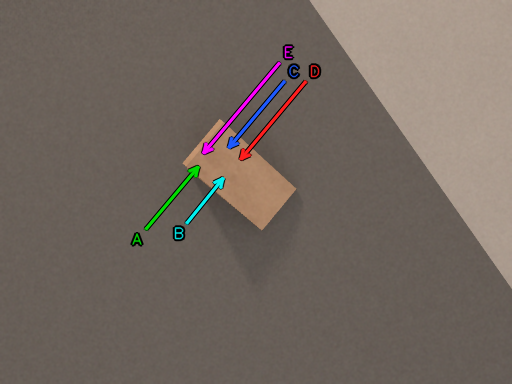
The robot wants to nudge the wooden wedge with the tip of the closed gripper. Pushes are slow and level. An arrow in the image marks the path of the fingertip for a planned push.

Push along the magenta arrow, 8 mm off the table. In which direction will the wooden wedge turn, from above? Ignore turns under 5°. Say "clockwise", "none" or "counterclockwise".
counterclockwise
